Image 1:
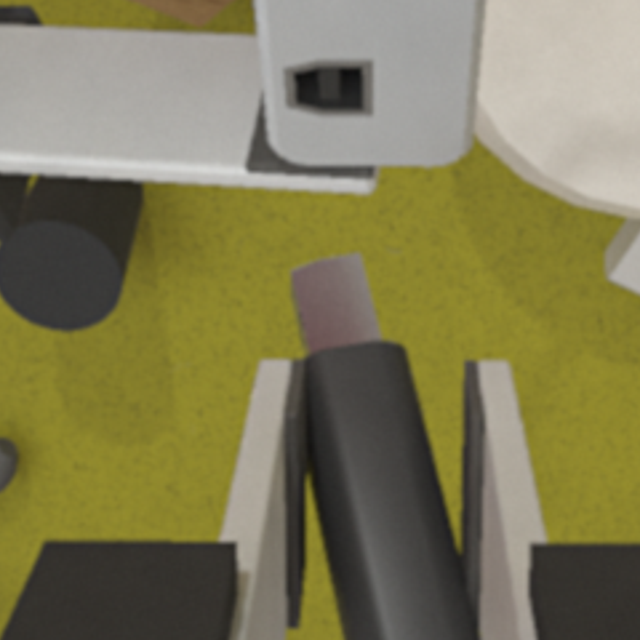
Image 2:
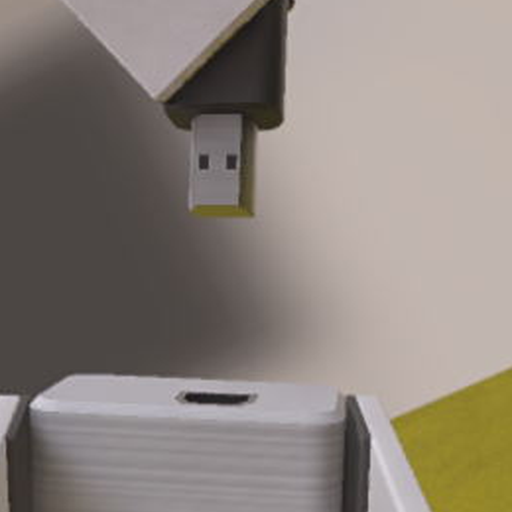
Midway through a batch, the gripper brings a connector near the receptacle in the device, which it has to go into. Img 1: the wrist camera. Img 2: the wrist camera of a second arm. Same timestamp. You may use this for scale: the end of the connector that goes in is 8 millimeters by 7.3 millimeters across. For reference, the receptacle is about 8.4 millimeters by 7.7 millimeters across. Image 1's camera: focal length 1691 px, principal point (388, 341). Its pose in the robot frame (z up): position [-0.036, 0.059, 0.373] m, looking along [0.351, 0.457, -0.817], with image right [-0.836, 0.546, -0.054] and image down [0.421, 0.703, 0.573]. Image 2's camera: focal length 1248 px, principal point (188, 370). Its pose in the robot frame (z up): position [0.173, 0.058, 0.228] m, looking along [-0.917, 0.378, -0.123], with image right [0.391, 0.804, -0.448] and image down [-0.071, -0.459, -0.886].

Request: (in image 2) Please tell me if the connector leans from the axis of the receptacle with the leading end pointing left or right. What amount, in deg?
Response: left, 1°

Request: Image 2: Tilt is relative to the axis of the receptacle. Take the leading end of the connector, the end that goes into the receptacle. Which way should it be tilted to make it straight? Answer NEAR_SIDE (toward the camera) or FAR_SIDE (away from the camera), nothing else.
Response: FAR_SIDE

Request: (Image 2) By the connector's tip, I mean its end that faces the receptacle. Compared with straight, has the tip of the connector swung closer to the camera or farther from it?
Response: closer
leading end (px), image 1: (324, 277)
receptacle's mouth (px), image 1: (328, 88)
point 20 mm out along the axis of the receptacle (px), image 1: (325, 242)
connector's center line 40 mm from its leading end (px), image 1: (409, 635)
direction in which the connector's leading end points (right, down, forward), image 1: [-0.22, -0.86, 0.46]
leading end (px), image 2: (220, 212)
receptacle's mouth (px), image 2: (215, 399)
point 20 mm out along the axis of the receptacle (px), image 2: (219, 245)
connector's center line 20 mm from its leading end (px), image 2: (226, 59)
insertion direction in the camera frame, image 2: [-0.02, 0.99, 0.15]
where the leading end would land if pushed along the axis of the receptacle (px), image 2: (215, 399)
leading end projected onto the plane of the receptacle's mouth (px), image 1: (329, 88)
